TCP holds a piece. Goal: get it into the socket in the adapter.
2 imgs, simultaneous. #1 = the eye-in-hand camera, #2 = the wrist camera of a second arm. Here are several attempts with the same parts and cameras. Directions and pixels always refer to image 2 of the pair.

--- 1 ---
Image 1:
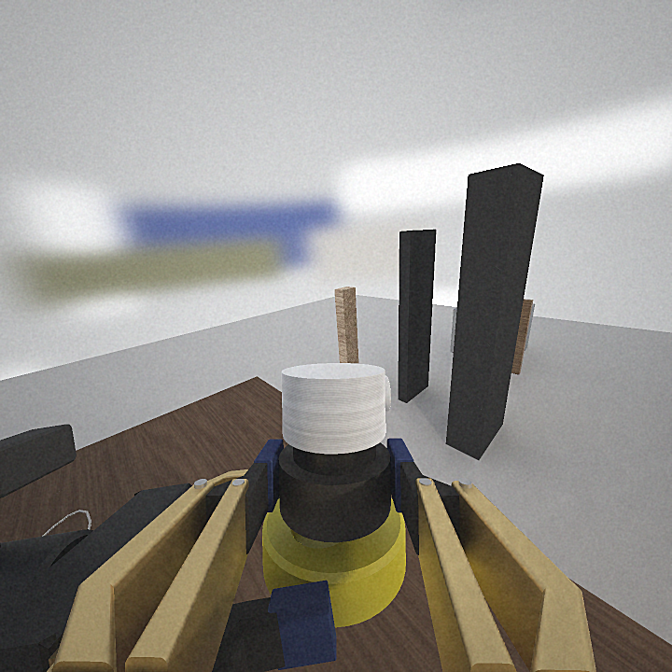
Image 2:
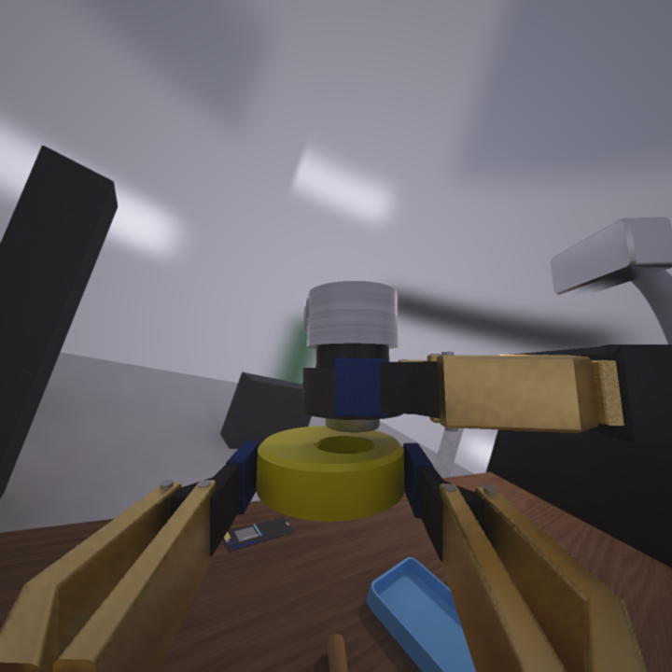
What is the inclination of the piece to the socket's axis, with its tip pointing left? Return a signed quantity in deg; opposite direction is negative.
0
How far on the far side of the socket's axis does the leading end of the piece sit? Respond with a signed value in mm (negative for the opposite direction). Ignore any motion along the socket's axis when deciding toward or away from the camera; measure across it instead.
8
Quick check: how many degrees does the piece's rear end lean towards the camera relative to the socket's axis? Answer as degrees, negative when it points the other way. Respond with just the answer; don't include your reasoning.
0
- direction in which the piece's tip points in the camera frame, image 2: [-0.01, 0.99, -0.13]

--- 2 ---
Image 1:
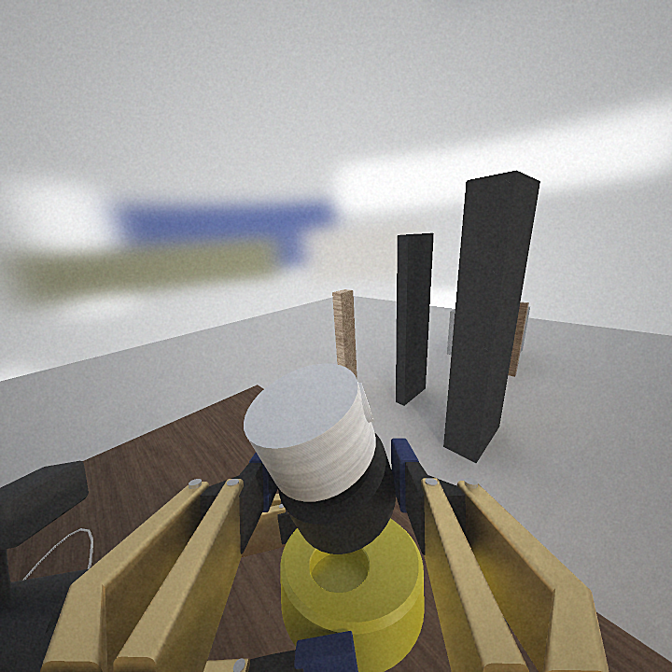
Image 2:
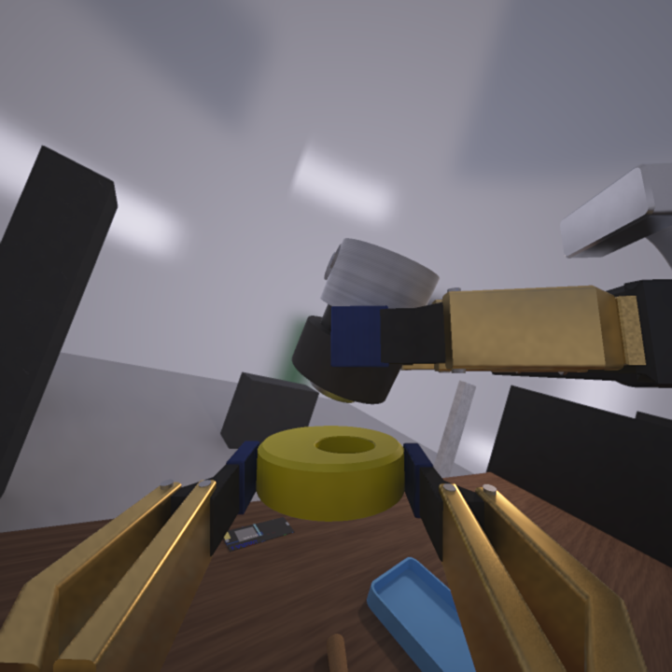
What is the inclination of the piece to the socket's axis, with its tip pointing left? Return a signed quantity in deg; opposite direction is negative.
22
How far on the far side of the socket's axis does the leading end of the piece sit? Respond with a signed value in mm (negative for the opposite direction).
6
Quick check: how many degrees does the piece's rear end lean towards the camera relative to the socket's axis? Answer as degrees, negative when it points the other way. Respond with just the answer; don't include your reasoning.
19
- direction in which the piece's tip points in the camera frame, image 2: [-0.38, 0.90, 0.19]

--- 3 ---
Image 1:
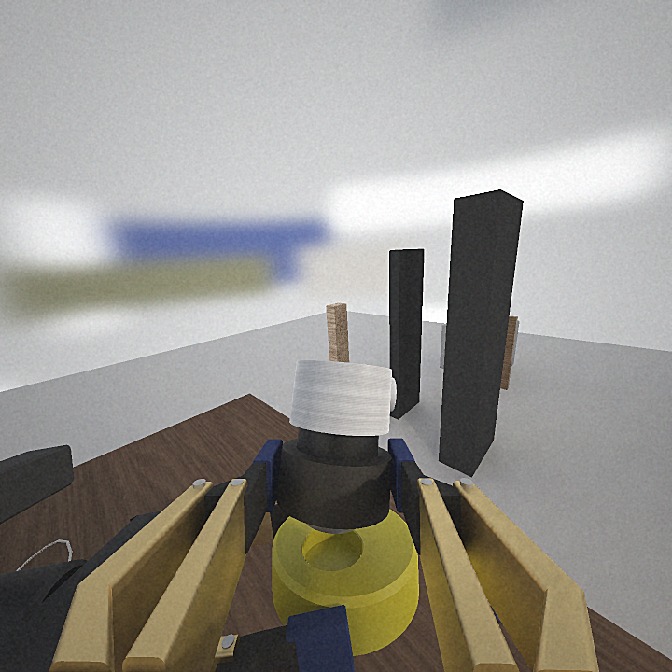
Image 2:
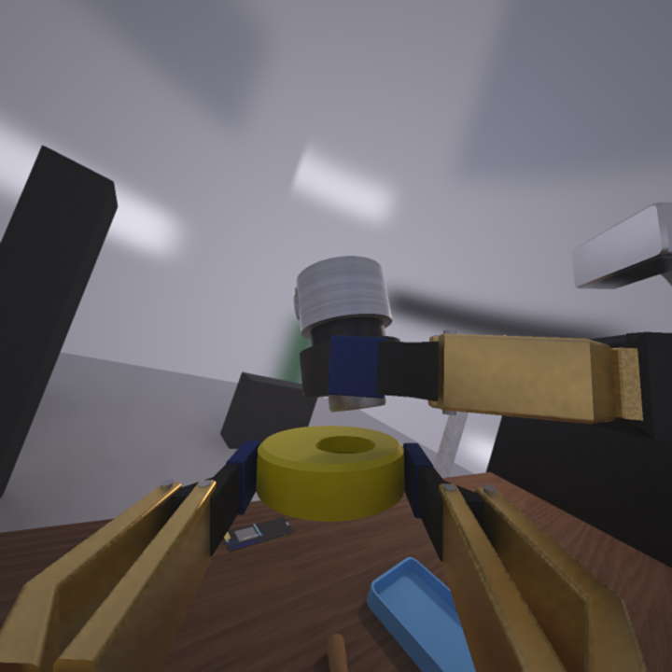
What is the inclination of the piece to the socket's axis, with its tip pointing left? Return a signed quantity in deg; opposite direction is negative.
-8
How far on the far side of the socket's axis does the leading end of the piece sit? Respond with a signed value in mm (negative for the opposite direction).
0
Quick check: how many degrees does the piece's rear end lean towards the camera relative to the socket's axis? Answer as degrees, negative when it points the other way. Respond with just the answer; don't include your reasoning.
-6
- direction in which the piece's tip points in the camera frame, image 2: [0.13, 0.96, -0.25]

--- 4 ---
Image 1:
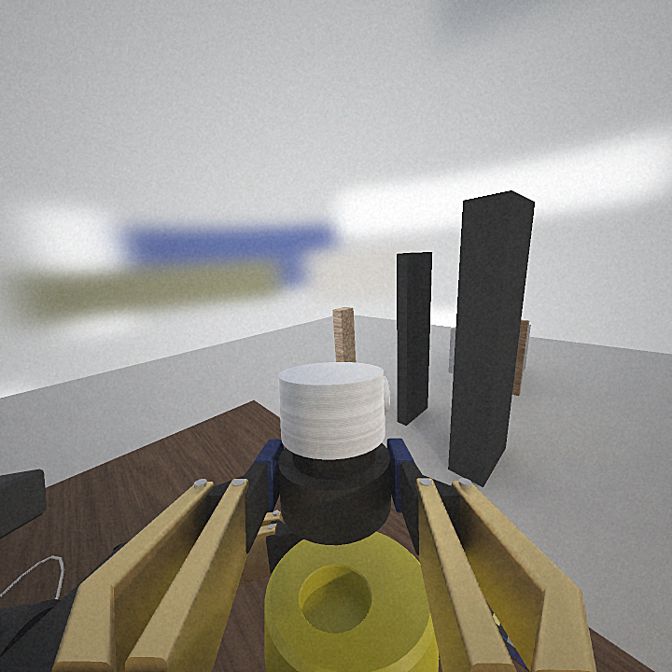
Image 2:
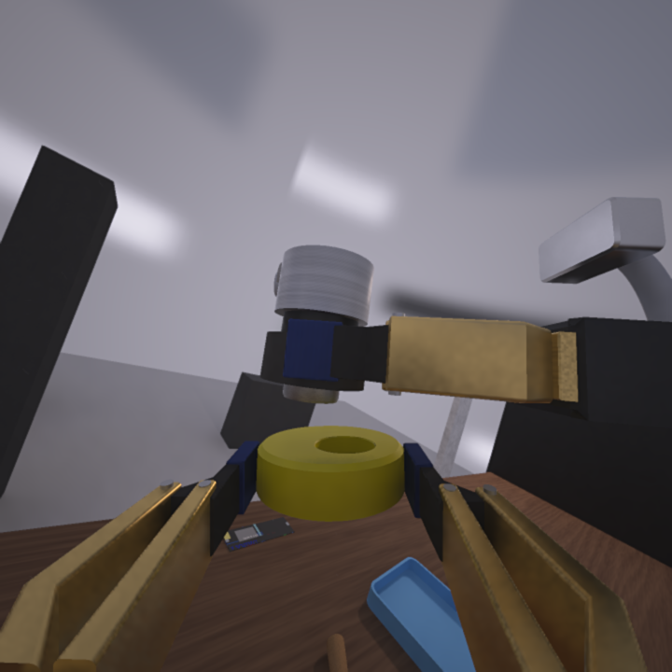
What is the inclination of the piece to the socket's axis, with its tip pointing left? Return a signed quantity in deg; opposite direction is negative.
7
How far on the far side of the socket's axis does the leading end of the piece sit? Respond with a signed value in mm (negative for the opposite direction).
3
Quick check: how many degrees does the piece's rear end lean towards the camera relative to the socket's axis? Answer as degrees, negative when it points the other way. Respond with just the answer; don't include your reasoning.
2
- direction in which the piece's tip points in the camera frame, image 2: [-0.13, 0.99, -0.10]

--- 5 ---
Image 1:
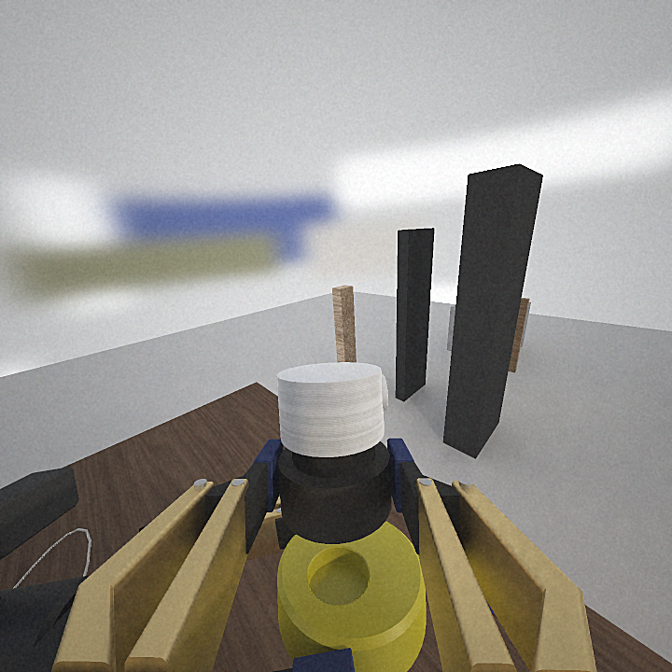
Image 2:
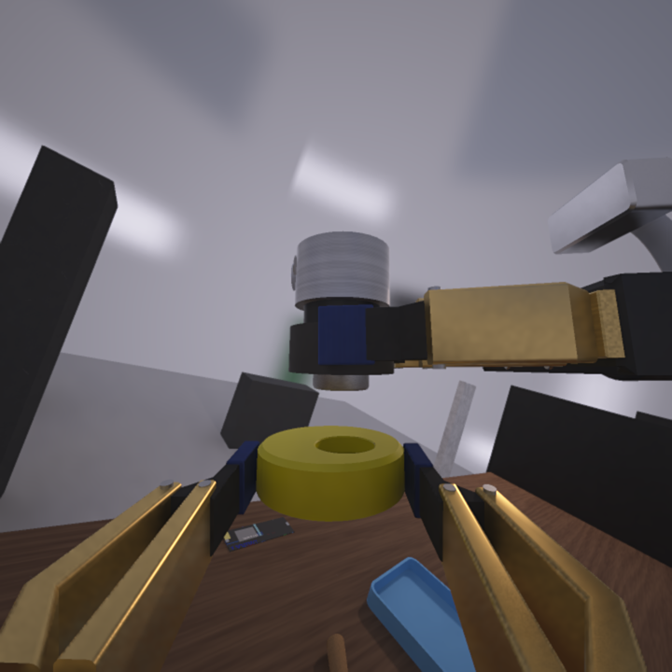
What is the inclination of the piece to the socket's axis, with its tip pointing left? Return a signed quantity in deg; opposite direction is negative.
1
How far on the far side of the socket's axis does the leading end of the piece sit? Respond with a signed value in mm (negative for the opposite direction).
0
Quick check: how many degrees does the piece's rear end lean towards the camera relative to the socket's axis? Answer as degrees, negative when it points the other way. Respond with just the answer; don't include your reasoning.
2
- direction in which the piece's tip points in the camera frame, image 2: [-0.02, 1.00, -0.10]
